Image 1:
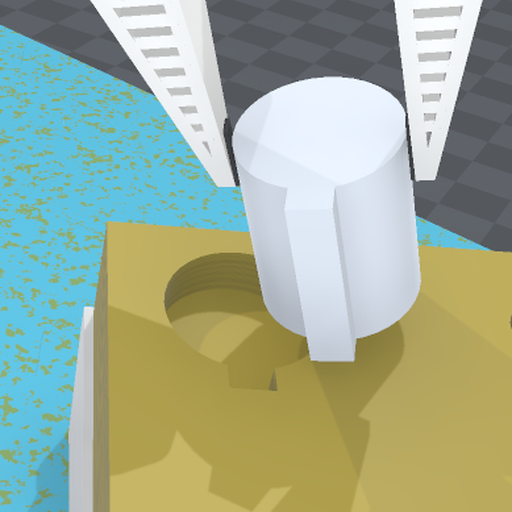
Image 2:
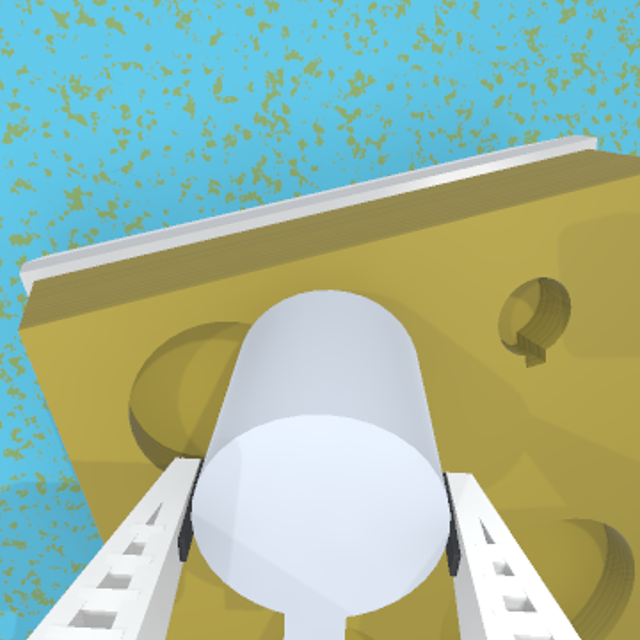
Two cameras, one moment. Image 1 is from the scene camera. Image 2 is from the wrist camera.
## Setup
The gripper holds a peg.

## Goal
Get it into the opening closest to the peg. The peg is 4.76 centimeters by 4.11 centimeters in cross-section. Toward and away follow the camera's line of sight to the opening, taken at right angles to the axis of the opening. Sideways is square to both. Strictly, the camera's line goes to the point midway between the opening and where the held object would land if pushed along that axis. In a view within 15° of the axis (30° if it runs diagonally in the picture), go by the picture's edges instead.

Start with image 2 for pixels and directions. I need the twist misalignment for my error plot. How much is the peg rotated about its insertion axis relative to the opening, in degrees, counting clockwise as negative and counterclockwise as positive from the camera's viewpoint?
-12°
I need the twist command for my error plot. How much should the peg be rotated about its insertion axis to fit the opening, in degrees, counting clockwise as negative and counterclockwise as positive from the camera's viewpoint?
12°
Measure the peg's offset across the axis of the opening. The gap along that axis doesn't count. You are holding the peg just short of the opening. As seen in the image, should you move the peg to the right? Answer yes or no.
No
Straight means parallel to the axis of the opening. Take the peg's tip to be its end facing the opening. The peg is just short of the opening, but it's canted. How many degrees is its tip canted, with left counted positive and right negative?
-18°
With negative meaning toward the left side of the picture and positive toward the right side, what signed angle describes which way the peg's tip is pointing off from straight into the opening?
+18°
